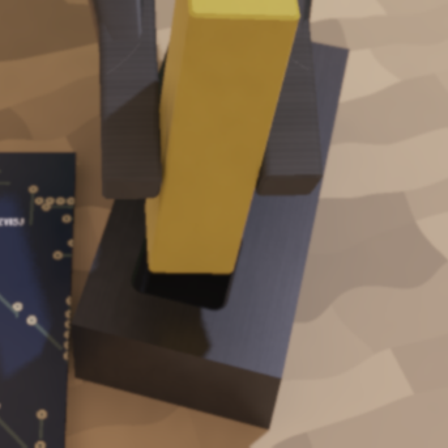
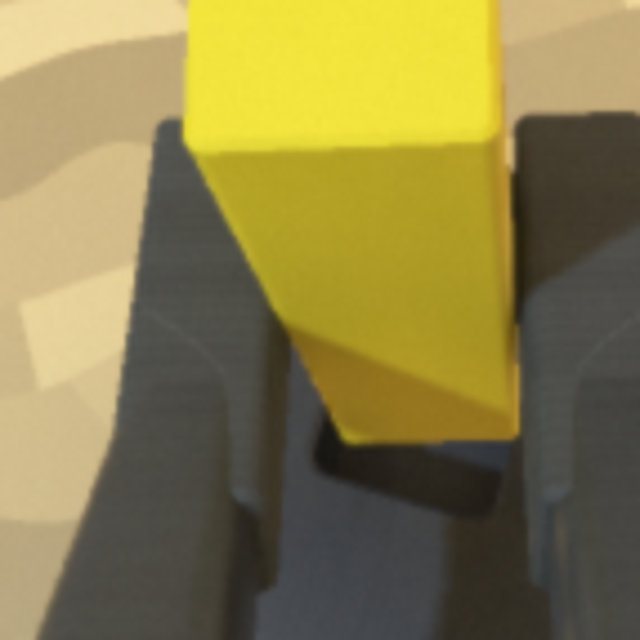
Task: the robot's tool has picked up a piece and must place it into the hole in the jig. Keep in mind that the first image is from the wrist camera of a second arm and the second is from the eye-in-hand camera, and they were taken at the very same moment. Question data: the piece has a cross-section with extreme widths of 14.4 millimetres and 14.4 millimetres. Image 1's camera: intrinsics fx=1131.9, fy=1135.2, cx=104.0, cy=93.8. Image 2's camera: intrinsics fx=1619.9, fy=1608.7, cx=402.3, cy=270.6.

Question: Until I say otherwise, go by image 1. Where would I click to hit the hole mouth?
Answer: (187, 260)
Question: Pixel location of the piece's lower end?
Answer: (188, 238)
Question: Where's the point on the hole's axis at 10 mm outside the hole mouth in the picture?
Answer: (190, 229)
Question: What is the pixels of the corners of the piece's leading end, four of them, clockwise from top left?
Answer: (147, 205), (223, 206), (230, 272), (151, 271)
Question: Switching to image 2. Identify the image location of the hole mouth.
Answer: (425, 405)
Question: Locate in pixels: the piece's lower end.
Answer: (429, 357)
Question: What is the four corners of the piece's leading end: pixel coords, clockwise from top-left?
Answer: (348, 282), (510, 276), (514, 435), (347, 439)
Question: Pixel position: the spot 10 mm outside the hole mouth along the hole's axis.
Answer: (424, 374)
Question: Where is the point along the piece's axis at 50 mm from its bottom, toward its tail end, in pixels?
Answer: (366, 104)
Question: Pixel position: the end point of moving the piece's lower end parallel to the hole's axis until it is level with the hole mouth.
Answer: (429, 388)
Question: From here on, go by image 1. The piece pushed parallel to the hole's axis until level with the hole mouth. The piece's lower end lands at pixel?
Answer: (185, 268)
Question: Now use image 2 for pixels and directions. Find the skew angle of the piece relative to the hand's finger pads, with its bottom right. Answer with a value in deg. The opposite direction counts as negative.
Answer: 4
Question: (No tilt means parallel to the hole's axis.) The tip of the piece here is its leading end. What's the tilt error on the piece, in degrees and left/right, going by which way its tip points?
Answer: 4° right
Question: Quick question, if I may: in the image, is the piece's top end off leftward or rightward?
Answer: It is off 4° leftward.
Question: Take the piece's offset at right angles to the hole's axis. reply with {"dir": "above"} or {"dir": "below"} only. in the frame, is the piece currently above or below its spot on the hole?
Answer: {"dir": "above"}
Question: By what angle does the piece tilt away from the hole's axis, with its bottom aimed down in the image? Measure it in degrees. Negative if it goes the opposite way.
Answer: -1
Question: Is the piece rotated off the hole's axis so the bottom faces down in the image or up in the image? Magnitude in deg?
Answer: Up, 1 degree
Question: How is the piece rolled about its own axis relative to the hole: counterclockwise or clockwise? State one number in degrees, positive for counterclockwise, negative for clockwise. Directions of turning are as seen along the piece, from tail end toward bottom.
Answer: 17
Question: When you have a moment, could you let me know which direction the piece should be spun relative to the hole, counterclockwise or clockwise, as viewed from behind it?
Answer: Clockwise
